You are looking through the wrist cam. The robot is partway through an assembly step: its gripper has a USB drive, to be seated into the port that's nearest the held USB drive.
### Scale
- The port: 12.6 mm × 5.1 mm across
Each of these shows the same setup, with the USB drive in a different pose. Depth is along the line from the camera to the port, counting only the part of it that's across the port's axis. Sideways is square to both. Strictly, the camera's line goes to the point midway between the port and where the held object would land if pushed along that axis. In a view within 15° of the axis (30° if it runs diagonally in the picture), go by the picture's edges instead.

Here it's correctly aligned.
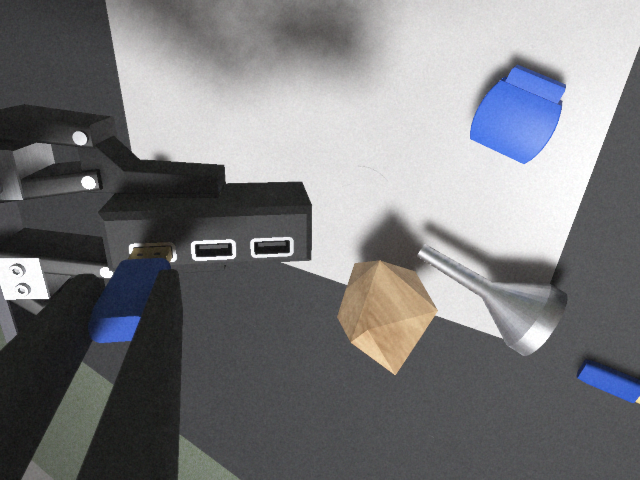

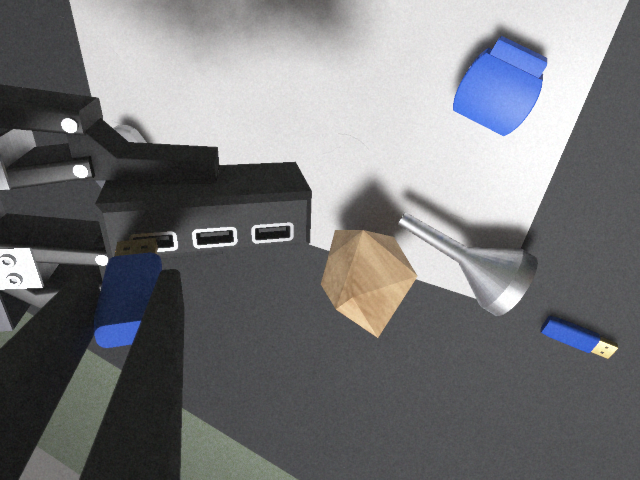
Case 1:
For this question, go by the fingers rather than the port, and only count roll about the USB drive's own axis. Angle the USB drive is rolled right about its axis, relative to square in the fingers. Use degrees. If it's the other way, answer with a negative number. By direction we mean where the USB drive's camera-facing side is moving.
0
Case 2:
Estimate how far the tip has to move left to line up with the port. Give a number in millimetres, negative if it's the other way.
-4.7
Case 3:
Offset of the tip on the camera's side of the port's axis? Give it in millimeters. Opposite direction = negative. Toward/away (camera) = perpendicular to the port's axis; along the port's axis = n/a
-1.8
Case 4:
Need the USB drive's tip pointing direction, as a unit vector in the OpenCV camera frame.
[-0.27, -0.49, 0.83]

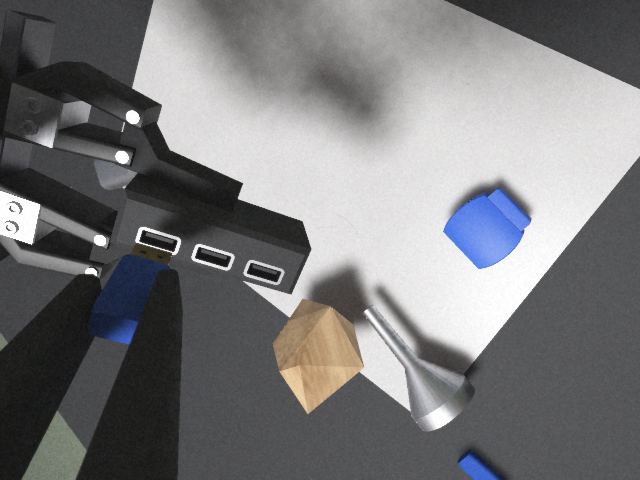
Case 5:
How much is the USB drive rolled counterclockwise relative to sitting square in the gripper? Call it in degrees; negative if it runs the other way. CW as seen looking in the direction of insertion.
-22
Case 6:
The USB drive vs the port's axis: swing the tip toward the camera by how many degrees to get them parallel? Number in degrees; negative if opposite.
0
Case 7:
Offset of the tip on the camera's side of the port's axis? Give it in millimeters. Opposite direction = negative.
0.1
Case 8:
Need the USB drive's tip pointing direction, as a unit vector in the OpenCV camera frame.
[-0.15, -0.40, 0.91]

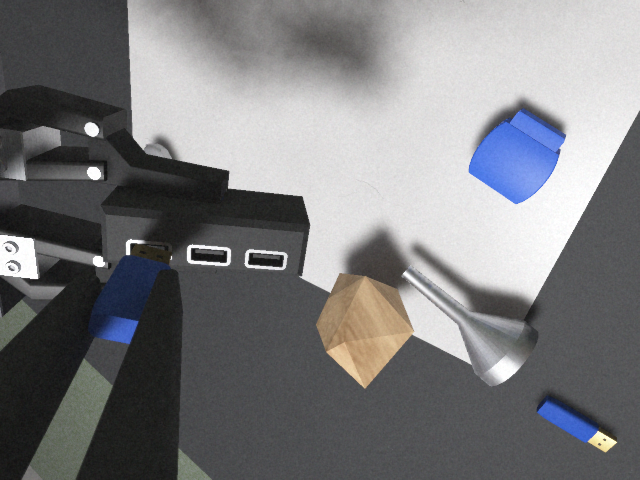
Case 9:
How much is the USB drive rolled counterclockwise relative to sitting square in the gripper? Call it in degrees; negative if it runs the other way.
-20
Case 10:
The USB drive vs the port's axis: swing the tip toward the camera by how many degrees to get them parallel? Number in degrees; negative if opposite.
2
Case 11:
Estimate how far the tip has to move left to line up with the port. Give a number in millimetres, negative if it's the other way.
1.4
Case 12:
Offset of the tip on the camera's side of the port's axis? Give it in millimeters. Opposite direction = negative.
1.5
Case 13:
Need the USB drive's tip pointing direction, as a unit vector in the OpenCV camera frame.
[-0.15, -0.40, 0.91]

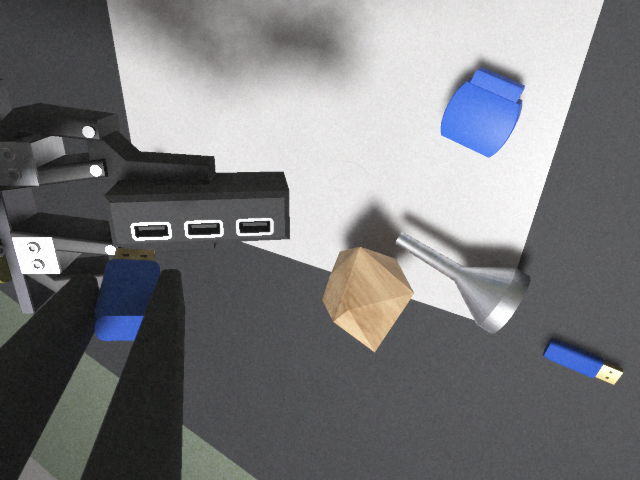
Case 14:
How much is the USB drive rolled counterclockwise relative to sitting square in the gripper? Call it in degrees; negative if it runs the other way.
-11
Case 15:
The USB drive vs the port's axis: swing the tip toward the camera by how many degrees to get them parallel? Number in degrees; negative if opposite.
5
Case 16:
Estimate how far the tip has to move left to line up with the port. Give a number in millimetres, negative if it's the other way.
-1.2
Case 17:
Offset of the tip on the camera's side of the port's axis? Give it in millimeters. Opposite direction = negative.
1.9
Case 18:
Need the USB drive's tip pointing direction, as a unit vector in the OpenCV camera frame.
[-0.31, -0.38, 0.87]
